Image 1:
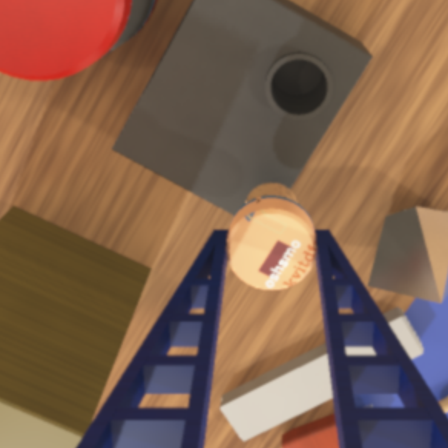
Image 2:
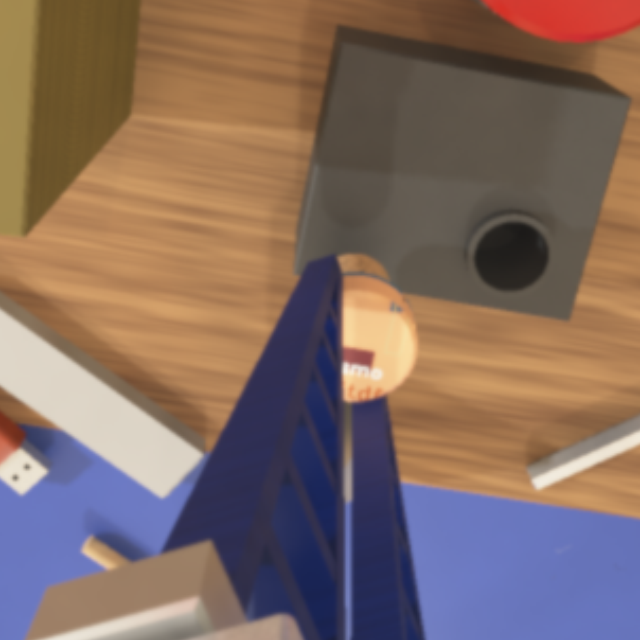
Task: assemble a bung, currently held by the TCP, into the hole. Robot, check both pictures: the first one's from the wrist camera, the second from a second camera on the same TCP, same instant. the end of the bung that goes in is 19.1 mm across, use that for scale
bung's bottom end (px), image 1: (271,206)
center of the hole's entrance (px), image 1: (299,87)
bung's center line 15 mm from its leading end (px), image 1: (271,229)
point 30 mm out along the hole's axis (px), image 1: (302,112)
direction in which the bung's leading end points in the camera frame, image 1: [0.00, -0.25, 0.97]
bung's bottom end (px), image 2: (354,287)
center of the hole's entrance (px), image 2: (511,256)
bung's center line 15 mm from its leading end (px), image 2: (354,318)
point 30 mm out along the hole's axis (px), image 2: (542,313)
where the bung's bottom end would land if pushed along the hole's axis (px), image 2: (352,273)
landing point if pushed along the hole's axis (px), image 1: (271,197)
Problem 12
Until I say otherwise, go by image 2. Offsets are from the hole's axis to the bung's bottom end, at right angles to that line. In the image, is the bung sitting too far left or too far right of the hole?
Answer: Left
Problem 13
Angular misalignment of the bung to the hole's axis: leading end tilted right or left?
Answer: right
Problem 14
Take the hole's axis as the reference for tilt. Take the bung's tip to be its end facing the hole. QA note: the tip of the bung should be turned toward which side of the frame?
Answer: Left
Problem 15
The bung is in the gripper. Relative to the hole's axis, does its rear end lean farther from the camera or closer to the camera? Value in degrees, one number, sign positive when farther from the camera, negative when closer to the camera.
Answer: +1
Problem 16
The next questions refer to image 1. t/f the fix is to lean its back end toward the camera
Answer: true
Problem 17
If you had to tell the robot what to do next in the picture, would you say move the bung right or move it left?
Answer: I'd say move it right.
